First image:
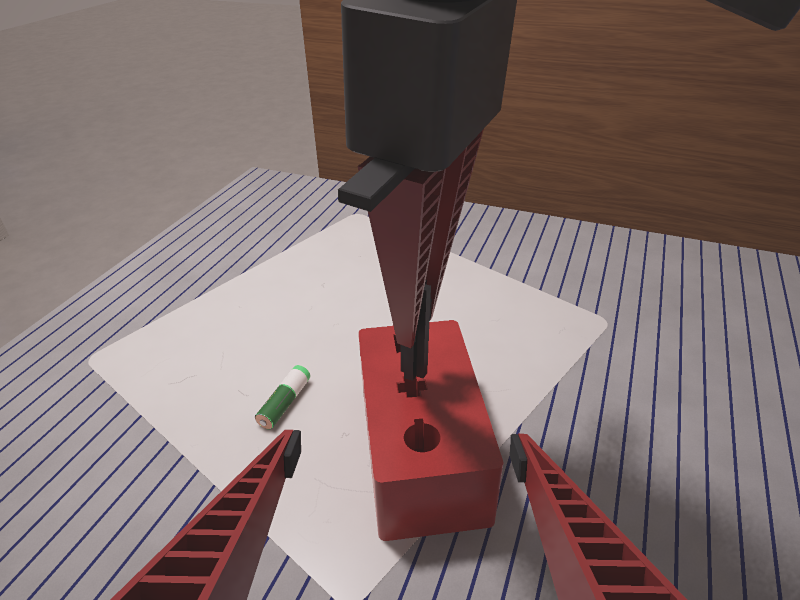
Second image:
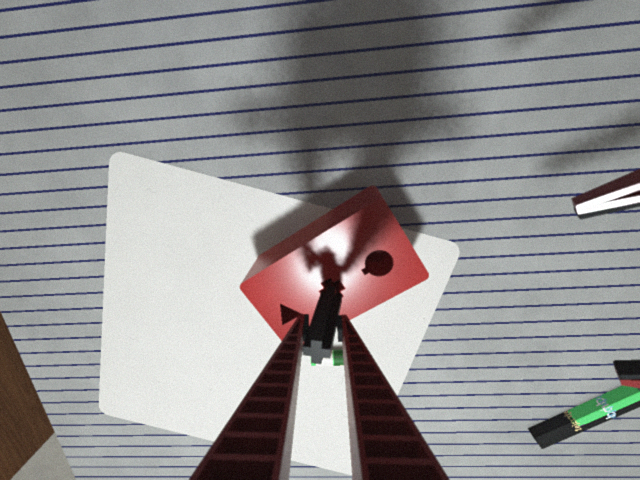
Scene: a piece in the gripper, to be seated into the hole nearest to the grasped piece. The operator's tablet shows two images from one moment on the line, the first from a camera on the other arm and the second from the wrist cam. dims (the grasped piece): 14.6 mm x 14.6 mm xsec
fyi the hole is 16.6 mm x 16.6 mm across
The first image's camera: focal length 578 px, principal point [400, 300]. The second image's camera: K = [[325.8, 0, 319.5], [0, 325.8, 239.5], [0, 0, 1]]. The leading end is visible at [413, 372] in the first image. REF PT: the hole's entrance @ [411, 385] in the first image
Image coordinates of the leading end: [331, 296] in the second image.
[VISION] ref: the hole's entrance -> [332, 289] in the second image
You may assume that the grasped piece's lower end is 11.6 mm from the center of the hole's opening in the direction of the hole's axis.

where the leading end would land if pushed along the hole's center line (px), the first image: [413, 386]
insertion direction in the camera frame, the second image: [0.06, -0.32, 0.94]
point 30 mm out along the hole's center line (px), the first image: [411, 348]
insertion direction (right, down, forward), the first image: [0.02, 0.79, 0.61]
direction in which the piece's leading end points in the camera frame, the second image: [0.17, -0.34, 0.92]
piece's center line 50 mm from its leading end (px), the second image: [318, 342]

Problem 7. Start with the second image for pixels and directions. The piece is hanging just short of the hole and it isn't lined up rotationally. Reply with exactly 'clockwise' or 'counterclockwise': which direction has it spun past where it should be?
clockwise

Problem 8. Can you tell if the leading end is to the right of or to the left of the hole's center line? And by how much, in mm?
left, 0.1 mm
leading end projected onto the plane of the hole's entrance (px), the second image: [331, 288]
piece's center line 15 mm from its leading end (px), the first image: [414, 351]

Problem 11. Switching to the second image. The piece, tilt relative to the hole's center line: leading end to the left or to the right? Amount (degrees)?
right, 6 degrees

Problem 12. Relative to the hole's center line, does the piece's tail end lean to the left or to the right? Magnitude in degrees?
left, 6 degrees
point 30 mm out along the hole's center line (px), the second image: [330, 312]

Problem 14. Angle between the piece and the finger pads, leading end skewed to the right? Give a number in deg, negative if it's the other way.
9

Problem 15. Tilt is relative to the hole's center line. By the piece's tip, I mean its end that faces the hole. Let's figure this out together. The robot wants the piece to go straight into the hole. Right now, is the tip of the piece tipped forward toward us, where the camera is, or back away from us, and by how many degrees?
Forward toward us, 2 degrees.

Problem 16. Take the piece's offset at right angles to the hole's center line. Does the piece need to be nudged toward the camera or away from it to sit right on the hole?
Away from it

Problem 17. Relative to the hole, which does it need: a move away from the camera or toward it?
away
